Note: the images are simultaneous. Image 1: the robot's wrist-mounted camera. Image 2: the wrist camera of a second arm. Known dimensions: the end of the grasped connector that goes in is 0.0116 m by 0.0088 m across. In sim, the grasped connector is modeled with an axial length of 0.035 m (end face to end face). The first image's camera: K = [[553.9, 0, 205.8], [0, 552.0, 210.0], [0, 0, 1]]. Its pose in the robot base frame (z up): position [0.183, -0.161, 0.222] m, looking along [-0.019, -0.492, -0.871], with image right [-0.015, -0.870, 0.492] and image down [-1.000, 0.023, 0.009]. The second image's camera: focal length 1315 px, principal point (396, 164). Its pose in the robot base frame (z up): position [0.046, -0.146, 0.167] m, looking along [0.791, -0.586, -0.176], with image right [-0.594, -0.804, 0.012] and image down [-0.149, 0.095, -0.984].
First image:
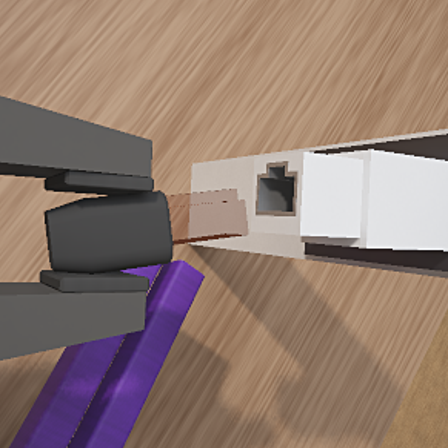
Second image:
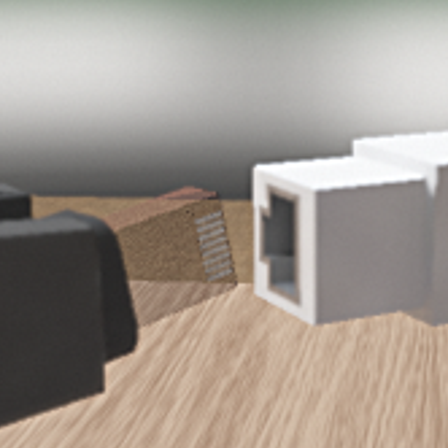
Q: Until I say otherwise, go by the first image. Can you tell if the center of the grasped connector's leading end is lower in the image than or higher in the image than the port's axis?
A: lower
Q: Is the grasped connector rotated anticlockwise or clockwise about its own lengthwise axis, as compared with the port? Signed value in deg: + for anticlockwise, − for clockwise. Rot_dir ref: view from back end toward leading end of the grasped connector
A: 2
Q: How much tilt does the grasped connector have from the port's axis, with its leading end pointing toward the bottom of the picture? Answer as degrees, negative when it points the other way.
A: -10
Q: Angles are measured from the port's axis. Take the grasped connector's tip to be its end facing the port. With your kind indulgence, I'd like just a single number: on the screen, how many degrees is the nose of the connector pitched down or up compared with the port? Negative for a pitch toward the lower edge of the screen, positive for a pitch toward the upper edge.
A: +10°
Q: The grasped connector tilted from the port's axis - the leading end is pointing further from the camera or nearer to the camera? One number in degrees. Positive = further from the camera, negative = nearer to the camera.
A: -10
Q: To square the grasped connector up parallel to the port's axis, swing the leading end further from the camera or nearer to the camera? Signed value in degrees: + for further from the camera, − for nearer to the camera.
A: 10
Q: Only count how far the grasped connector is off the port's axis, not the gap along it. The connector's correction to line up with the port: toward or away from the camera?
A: Away
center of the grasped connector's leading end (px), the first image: (235, 217)
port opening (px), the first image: (275, 194)
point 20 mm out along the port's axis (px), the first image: (191, 186)
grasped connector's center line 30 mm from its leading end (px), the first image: (78, 236)
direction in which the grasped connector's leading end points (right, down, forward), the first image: [0.94, -0.11, 0.32]
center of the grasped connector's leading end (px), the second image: (214, 236)
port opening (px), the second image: (283, 243)
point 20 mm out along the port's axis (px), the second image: (131, 263)
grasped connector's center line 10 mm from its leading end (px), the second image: (141, 264)
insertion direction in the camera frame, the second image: [0.85, -0.08, 0.52]
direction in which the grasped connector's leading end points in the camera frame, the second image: [0.74, -0.28, 0.61]
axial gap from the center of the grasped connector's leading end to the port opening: 11.8 mm
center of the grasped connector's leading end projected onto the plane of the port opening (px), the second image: (303, 225)
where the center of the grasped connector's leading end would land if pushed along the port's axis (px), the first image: (284, 220)
